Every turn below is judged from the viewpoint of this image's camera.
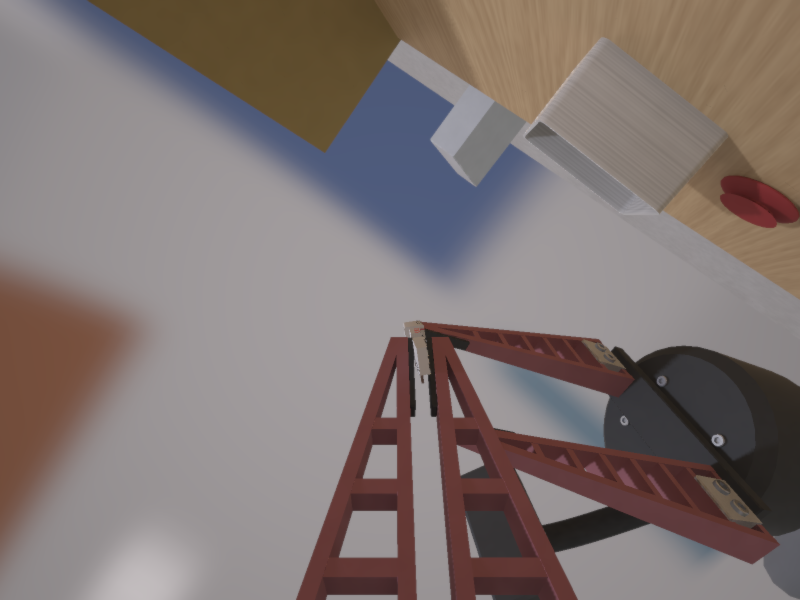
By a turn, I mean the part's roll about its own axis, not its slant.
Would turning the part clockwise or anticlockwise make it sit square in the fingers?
Clockwise
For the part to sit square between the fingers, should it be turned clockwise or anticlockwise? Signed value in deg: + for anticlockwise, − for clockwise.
-8
